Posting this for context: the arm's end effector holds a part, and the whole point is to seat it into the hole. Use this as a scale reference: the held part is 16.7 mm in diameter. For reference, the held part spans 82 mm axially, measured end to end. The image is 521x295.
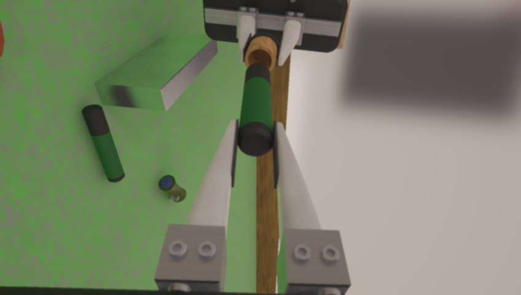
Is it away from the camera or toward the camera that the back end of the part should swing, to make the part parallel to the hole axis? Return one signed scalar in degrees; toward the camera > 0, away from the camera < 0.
-6
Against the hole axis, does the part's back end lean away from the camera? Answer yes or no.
No
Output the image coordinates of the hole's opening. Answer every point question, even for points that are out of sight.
(259, 61)
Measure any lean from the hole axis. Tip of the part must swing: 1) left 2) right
2
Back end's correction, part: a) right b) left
b
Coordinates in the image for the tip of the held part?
(257, 73)
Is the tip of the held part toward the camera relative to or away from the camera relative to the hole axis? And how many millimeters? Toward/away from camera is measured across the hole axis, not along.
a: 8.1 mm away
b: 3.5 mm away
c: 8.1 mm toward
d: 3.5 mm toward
b
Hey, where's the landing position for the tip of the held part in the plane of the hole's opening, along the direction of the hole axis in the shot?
(260, 66)
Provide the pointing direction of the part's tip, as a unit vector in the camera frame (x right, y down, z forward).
[0.01, -0.60, 0.80]
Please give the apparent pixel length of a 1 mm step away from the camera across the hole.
1.3
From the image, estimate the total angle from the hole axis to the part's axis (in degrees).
8°
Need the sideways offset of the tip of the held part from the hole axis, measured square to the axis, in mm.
3.7 mm
